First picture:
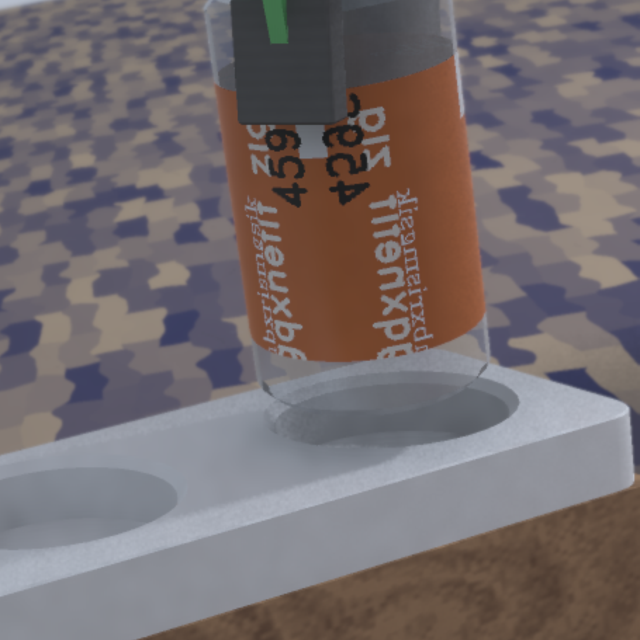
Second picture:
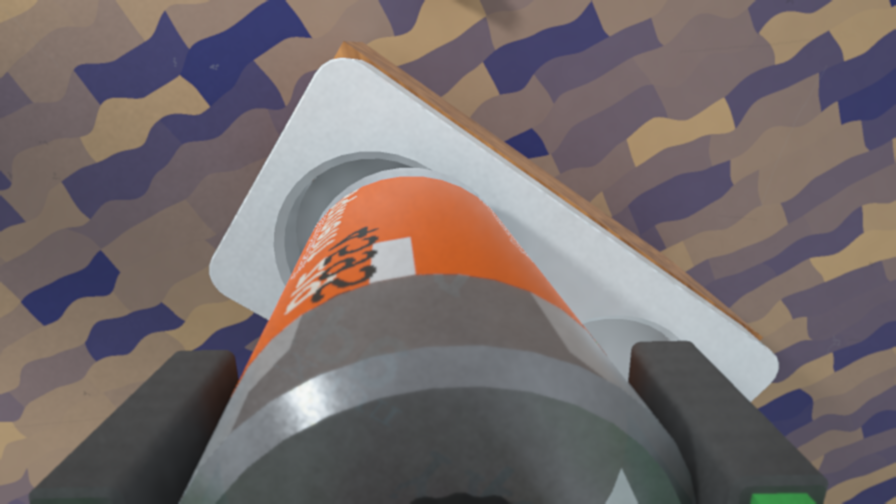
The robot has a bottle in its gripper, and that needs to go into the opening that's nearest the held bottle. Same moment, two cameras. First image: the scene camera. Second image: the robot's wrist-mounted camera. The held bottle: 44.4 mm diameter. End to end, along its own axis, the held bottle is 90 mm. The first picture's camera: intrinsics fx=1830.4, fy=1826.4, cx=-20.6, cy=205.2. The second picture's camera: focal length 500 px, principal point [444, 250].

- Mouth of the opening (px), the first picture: [389, 407]
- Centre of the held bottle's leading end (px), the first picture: [373, 373]
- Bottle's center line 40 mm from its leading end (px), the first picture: [348, 176]
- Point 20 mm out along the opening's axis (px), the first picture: [379, 310]
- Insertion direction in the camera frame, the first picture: [0.13, 0.98, 0.17]
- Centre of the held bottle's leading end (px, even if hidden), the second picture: [409, 264]
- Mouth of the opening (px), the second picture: [375, 253]
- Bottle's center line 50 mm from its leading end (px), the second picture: [424, 395]
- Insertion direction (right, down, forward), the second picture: [0.00, -0.34, 0.94]
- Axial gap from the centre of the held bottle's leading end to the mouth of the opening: 9.8 mm
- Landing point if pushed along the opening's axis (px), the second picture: [411, 249]
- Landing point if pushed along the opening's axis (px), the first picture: [377, 421]
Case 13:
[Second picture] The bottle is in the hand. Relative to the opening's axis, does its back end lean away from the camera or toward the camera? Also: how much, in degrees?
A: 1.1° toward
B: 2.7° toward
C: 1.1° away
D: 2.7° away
B
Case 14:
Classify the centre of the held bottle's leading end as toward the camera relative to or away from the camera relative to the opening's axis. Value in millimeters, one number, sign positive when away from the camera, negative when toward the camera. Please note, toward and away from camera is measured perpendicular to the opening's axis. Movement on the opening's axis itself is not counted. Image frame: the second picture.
-3.5
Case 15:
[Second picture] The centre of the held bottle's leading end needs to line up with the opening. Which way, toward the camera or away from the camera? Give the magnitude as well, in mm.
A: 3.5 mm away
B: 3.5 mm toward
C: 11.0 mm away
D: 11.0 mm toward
A
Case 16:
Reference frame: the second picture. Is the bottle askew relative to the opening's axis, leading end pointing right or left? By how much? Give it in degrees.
Left, 5.5°
